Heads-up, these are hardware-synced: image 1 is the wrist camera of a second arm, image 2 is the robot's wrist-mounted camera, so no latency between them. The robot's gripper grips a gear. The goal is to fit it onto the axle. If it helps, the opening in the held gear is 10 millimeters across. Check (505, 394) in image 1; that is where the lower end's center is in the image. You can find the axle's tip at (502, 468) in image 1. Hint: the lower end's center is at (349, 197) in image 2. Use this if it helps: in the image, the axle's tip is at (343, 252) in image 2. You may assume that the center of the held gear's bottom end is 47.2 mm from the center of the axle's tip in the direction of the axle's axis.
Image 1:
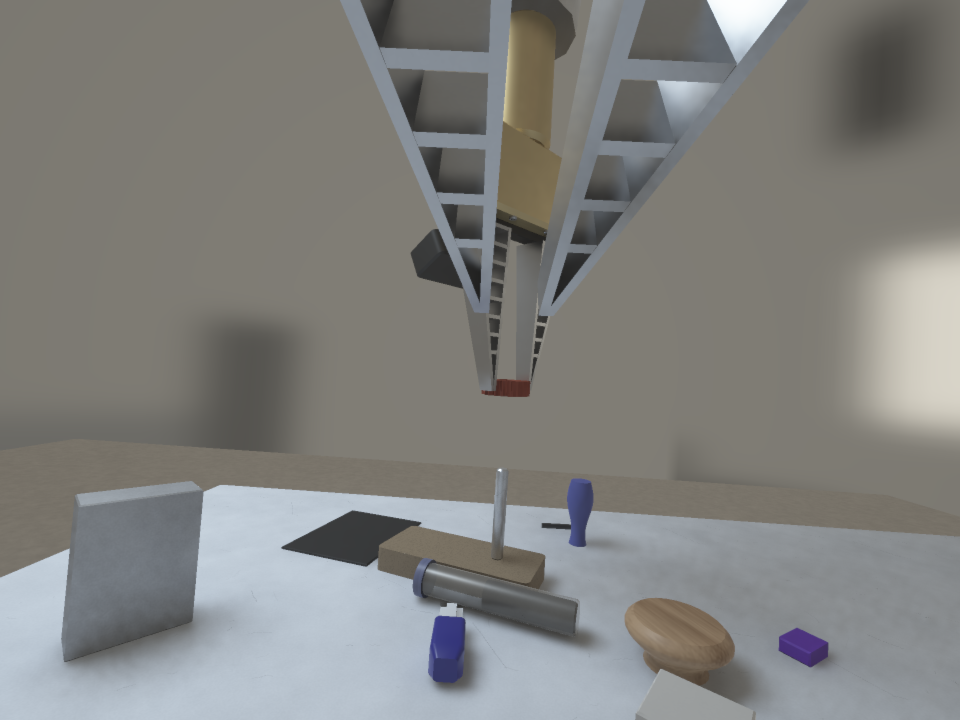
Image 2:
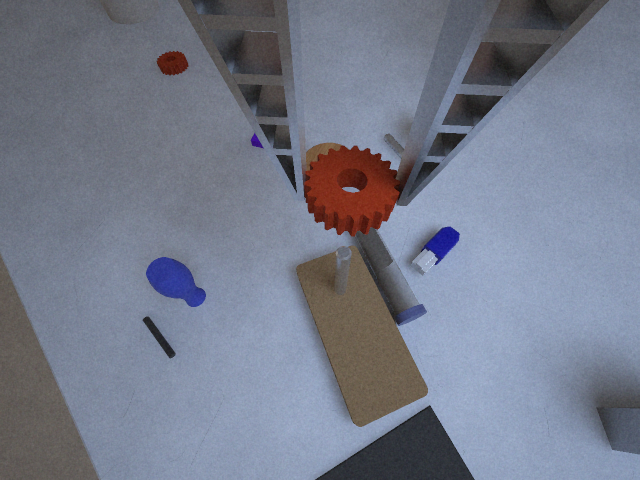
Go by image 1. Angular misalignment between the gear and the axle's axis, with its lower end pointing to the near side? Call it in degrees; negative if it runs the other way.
-2

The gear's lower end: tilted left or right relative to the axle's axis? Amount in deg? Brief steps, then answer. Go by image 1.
Lower end at (505, 394)
10 mm back along its center line: (506, 379)
If it were straight, that would be at (506, 379)
The difference has a component of 0.2 px left
At about 1.54 px/mm, that's 0.2 / 1.54 = 0.1 mm
Its upper end leans asin(0.1 / 10) = 1° that way, so its lower end points right
So: 1° right

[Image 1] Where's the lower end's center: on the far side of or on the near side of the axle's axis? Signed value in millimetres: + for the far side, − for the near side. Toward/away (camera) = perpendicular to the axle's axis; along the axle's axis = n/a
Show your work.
Image 1: lower end at (505, 394), axle at (502, 468)
Image 2: lower end at (349, 197), axle at (343, 252)
Let g be the gap along the axis, d the offset away from image 1's camera, and s the offset to the right in image 1
s ≈ -1.2 mm
In image 1 it looks 46.4 mm out along the axis: 0.98 g + 0.21 d = 46.4
In image 2 it looks 19.3 mm out along the axis: 0.44 g - 0.65 d + 0.62 s = 19.3
Solving: g = 47.1 mm, d = 1.1 mm
So: 1.1
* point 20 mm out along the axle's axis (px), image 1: (504, 437)
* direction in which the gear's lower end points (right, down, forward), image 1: [-0.05, 1.00, -0.01]
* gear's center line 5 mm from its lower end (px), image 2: (350, 189)
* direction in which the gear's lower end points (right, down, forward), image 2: [-0.02, 0.49, 0.87]
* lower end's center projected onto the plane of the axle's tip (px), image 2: (343, 254)
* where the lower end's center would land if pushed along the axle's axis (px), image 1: (500, 468)
